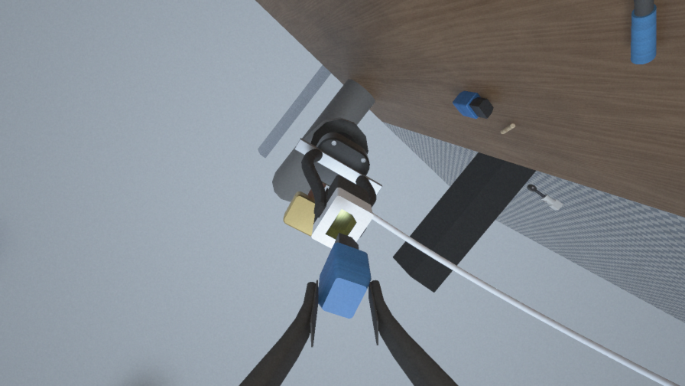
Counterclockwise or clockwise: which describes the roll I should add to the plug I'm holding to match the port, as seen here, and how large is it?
Clockwise, 9°.
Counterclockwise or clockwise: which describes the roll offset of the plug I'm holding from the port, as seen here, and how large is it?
Counterclockwise, 9°.
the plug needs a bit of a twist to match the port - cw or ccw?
cw
